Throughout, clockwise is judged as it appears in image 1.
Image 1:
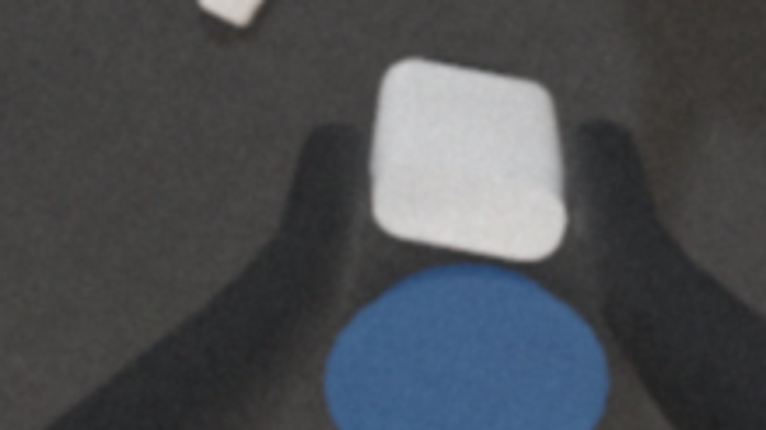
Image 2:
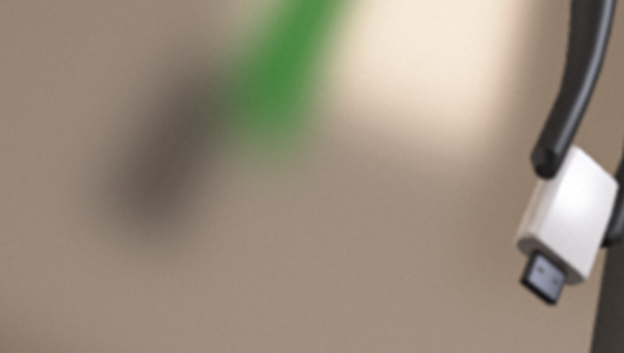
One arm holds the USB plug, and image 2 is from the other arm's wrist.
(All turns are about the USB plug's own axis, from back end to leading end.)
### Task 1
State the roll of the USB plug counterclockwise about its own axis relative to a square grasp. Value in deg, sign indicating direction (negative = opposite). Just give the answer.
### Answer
-12.7
